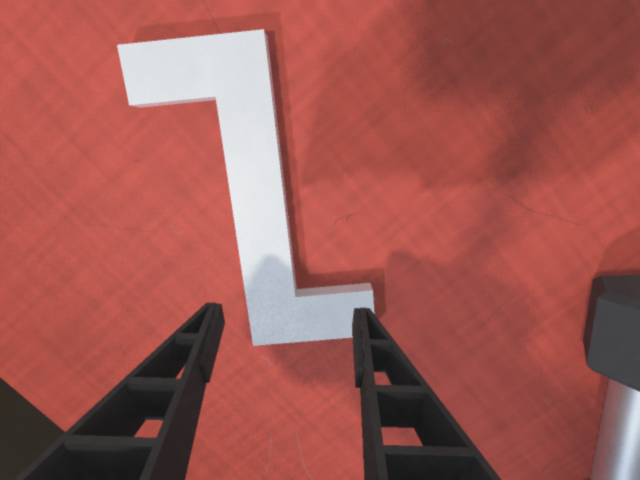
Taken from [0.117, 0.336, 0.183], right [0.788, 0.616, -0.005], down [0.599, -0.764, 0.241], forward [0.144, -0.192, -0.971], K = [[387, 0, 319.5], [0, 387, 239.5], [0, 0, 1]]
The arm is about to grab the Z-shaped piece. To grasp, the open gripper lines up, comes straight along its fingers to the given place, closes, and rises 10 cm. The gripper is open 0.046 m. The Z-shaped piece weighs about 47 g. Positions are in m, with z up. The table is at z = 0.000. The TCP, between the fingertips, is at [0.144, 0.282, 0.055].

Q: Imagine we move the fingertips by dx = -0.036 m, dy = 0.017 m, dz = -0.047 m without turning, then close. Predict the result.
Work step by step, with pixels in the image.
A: Open fingertips: [205, 196] and [306, 200]
Their height above the table: 0.008 m
Way in: clear.
The fingers overlap it by 0.005 m from their tips.
Width at the pads: 0.024 m
Once gripped, the pads press on it about 5° from head-on.
Weight: about 47 g
Center of mass: [259, 201]
The pads can hold that.
Answer: It's held firmly, and lifts cleanly.
